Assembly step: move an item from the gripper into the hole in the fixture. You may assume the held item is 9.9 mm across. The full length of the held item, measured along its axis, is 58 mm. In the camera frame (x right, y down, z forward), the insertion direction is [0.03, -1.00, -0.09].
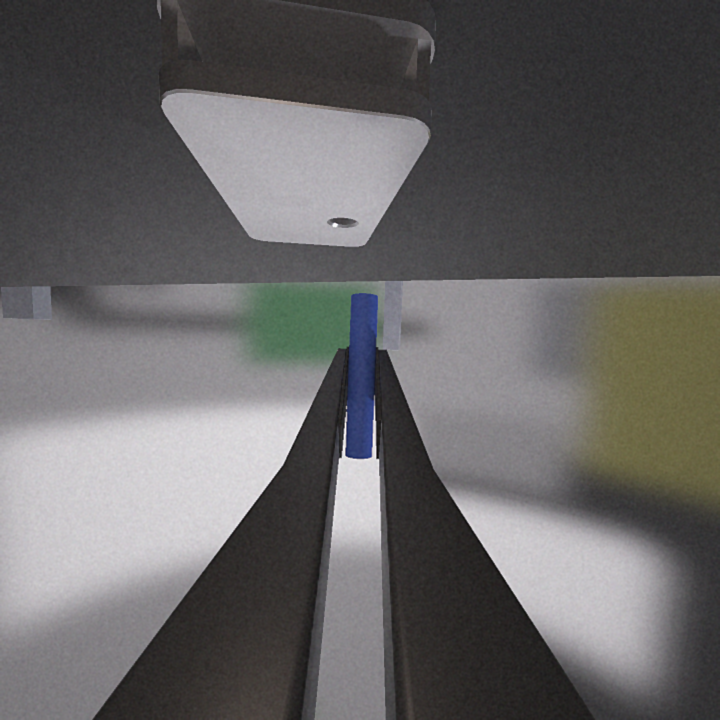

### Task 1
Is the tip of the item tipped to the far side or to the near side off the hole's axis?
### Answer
far side

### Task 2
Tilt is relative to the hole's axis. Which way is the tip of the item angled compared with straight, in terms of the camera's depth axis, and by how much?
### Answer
Away from the camera, 7.0°

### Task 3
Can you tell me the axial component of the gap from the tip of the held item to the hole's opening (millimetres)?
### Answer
32.1

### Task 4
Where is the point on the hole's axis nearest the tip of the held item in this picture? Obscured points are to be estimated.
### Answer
[340, 300]

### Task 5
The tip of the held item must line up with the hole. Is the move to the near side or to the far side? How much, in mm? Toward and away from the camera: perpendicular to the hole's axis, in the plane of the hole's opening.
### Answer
21.2 mm to the far side

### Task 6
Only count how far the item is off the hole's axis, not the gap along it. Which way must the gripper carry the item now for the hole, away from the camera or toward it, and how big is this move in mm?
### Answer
Away from the camera, 21.2 mm.

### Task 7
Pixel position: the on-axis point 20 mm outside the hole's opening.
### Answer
[341, 271]

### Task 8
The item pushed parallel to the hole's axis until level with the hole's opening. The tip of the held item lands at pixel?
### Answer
[367, 205]

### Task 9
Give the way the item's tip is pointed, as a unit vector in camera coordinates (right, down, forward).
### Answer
[0.04, -1.00, 0.03]

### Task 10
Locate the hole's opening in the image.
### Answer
[342, 222]
